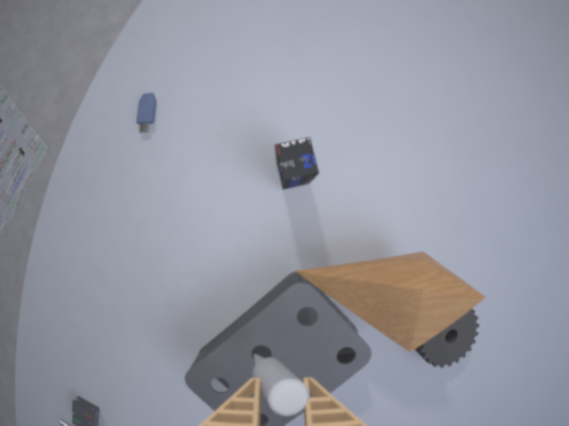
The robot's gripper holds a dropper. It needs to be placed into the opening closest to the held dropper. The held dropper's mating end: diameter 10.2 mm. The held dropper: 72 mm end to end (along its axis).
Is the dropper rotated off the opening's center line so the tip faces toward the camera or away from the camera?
Away
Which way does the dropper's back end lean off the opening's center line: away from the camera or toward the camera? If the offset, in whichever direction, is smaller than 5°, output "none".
Toward
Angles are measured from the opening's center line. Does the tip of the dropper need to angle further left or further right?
Further right
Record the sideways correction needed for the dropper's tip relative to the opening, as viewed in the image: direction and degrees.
Right, 11.8°
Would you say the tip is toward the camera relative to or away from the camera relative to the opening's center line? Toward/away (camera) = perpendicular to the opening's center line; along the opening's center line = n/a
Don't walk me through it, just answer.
Toward
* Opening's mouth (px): [261, 354]
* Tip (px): [255, 355]
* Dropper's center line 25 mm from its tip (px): [263, 366]
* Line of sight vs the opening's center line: 25.8°
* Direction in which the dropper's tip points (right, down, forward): [-0.25, 0.23, 0.94]
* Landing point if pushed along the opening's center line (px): [256, 349]
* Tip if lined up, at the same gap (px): [260, 360]
